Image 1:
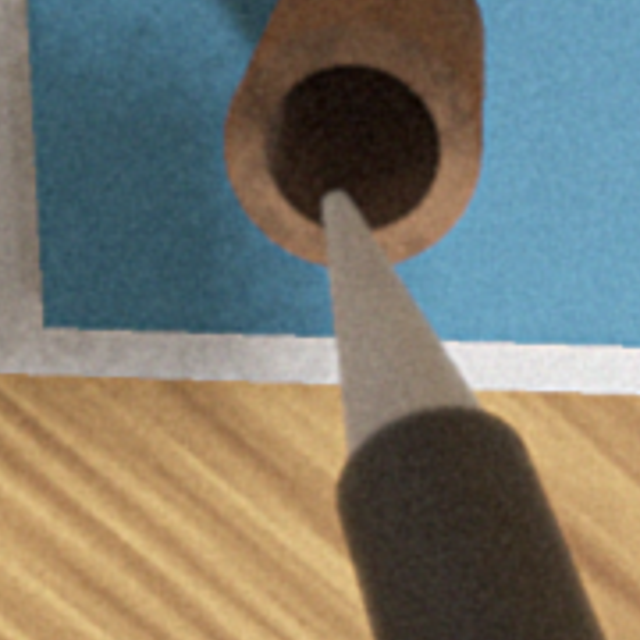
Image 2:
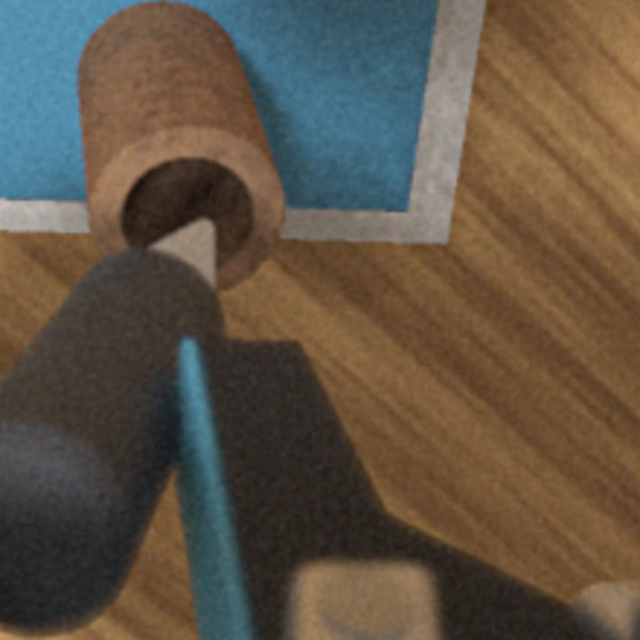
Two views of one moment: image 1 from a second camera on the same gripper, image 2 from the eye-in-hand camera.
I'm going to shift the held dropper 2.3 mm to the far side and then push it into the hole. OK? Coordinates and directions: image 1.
Not yet. That move goes the wrong way. Swing the held dropper's tail end 18° left and 11° to the near side, pivoting on its leading end. Shift the held dropper 2.3 mm to the near side. Then slide it straight in.
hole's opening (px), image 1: (352, 150)
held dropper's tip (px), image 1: (336, 203)
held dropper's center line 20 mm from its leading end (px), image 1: (393, 368)
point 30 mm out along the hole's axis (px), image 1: (318, 291)
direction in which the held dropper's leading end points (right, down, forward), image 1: [-0.26, -0.57, 0.78]
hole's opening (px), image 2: (187, 216)
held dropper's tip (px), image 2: (203, 229)
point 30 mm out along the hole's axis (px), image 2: (223, 392)
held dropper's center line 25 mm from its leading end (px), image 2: (160, 301)
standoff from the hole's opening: 6.5 mm
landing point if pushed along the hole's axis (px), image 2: (196, 197)
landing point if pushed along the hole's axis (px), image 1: (342, 177)
